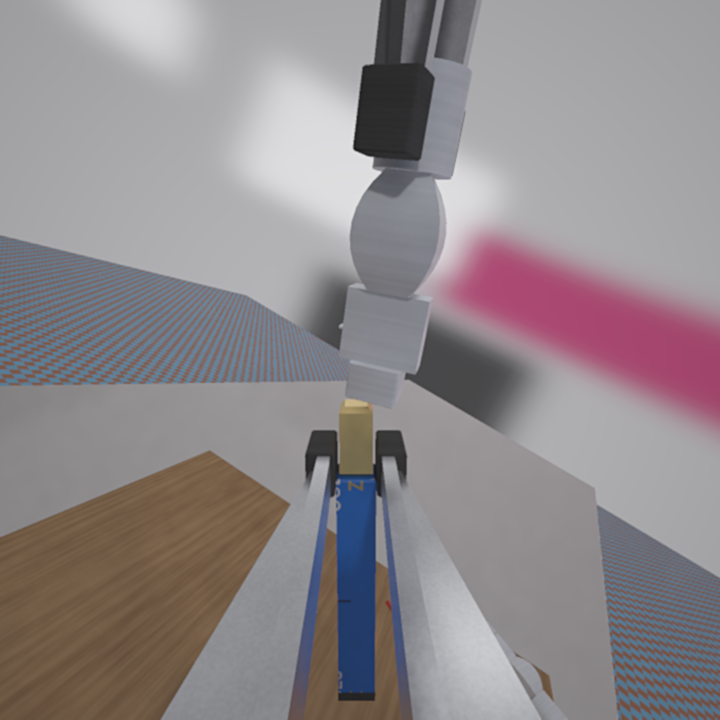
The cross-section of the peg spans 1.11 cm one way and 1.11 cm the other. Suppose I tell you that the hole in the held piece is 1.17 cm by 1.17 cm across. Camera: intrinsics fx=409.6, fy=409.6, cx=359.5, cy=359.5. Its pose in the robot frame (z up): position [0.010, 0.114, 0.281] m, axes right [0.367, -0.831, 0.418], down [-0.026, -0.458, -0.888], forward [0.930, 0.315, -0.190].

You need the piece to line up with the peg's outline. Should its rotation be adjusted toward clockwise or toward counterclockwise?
It should be adjusted toward counterclockwise.
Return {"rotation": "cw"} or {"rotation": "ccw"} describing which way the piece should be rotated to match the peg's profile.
{"rotation": "ccw"}
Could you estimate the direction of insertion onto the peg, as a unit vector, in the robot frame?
[0.16, -0.39, -0.91]
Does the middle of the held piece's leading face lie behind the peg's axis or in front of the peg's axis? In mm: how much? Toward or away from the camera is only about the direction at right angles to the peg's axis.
0 mm
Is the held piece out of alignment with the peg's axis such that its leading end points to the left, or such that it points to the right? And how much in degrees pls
8° left
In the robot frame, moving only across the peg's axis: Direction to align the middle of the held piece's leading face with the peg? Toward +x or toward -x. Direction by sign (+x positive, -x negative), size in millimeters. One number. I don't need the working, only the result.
-2
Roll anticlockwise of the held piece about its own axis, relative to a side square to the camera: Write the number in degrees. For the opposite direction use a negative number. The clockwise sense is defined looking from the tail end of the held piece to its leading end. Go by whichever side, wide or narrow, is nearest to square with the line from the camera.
-10
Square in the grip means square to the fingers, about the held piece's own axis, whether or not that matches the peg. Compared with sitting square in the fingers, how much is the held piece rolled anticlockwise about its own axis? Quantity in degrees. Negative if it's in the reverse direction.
13
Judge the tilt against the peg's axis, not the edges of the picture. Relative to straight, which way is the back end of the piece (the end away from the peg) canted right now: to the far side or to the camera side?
Camera side
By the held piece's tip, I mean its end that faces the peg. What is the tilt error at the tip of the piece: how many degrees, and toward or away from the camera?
8° away from the camera
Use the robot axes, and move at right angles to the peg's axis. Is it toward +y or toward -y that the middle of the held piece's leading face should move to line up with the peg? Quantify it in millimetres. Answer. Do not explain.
5 mm +y
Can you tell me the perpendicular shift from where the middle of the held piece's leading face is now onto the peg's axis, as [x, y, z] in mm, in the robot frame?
[-2.3, 5.0, -2.5]
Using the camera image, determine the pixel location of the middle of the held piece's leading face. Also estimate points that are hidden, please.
(374, 394)
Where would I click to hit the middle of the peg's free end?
(356, 402)
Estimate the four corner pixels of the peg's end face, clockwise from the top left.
(345, 399), (367, 399), (367, 406), (344, 406)
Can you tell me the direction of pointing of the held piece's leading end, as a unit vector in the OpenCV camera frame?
[-0.14, 0.94, 0.32]
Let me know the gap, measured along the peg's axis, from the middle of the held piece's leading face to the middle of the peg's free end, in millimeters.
3
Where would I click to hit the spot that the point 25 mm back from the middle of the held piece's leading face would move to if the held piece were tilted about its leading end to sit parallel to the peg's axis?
(374, 319)
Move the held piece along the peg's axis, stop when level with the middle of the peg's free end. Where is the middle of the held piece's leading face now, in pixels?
(374, 402)
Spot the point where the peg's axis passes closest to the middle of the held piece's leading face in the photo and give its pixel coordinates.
(356, 394)
